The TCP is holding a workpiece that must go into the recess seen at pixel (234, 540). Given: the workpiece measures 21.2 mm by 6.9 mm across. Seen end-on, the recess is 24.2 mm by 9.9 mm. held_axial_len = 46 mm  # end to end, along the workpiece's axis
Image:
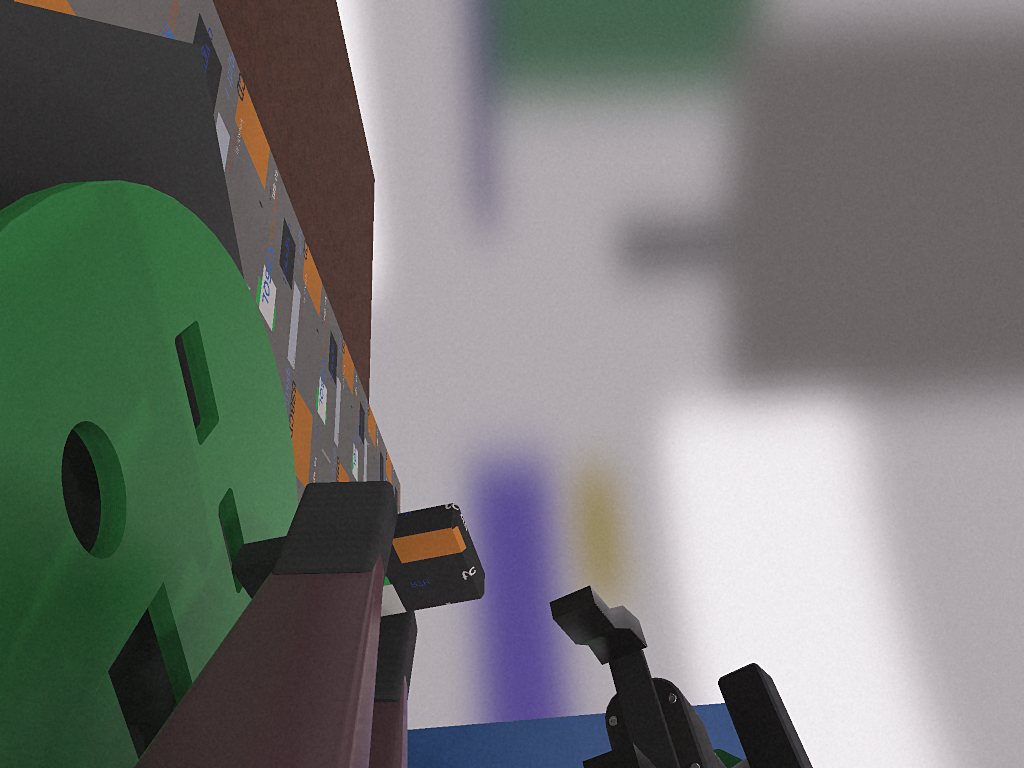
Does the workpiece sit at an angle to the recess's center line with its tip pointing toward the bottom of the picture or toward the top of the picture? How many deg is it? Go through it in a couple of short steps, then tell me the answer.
Tip at (257, 591)
30 mm back along its center line: (395, 565)
If it were straight, that would be at (403, 580)
The difference has a component of 16.9 px toward the top of the picture
At about 5.06 px/mm, that's 16.9 / 5.06 = 3.3 mm
Its tail end leans asin(3.3 / 30) = 6° that way, so its tip points toward the bottom of the picture
Answer: down, 6 degrees

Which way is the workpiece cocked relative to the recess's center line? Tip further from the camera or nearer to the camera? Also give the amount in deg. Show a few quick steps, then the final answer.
If it were straight, the workpiece would be seen about 72° from end-on
It's seen about 60° from end-on
Its tail end leans 72 - 60 = 12° nearer to the camera, so its tip points further from the camera
Answer: further, 12 degrees

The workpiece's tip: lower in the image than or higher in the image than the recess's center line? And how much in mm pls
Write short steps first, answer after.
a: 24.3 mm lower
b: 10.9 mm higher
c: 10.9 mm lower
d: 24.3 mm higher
Tip at (257, 591), recess at (234, 540)
Gap along the axis ≈ 9.8 mm
Pushed straight in, it lands at (208, 594)
Its miss has a component of 52.0 px toward the bottom of the picture
Scale that way ≈ 4.77 px/mm
Offset = 52.0 / 4.77 = 10.9 mm
Answer: c

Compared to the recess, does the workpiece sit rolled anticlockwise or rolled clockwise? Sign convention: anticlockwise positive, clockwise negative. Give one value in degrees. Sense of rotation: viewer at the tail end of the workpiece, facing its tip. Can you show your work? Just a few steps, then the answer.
Across its tip, its midline runs from (253, 601) to (260, 580)
Matched to the recess, that would run from (252, 600) to (261, 582)
So it's rolled about 9° anticlockwise
Answer: 9

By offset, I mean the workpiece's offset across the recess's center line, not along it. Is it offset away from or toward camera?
Toward

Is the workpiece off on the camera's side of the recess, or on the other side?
the camera's side
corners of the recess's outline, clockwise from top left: (231, 484), (250, 569), (237, 597), (216, 508)
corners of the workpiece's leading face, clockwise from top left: (239, 548), (280, 610), (273, 631), (230, 569)
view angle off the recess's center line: 70 degrees
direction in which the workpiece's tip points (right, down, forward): [-0.97, 0.21, 0.11]
